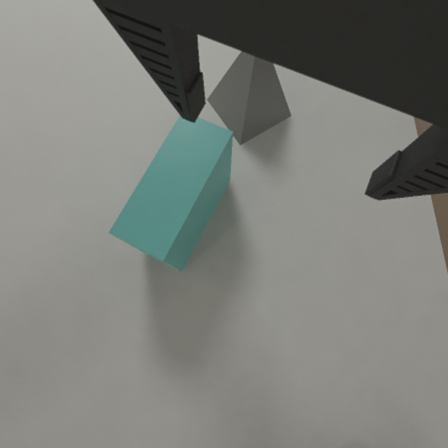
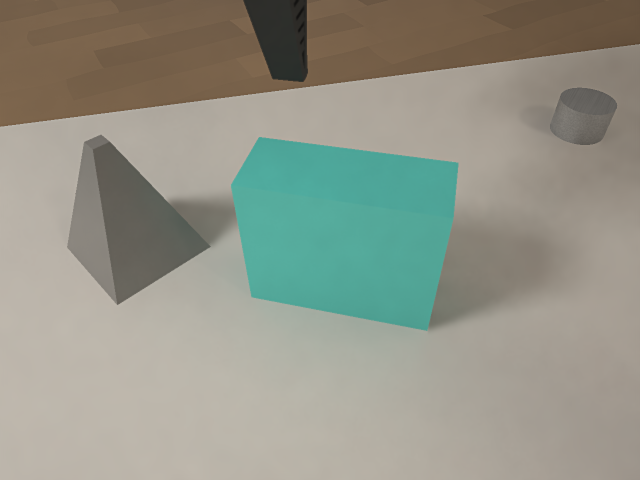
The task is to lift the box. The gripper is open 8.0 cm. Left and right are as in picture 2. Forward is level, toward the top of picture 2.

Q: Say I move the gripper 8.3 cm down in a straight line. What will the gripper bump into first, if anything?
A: The box
